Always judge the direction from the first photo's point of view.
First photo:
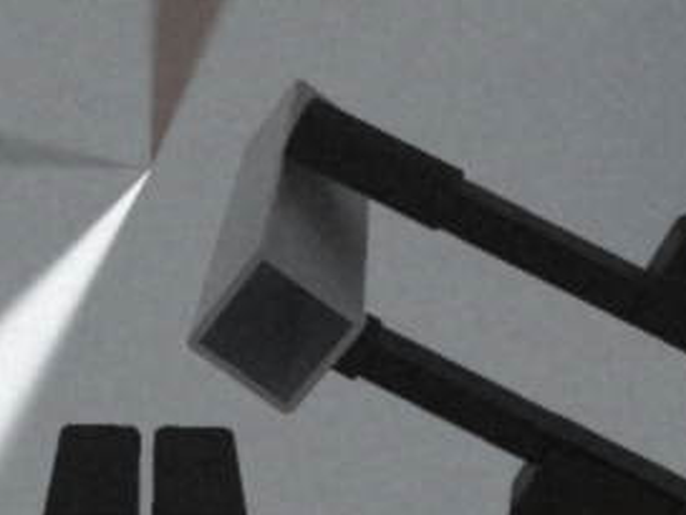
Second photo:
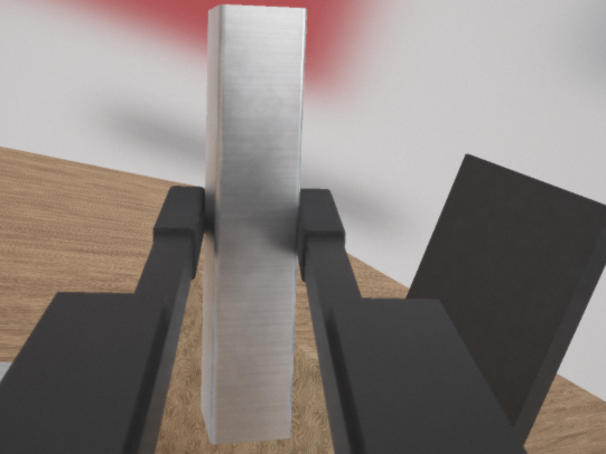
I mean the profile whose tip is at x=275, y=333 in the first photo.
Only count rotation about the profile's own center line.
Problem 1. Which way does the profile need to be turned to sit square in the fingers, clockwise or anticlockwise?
anticlockwise
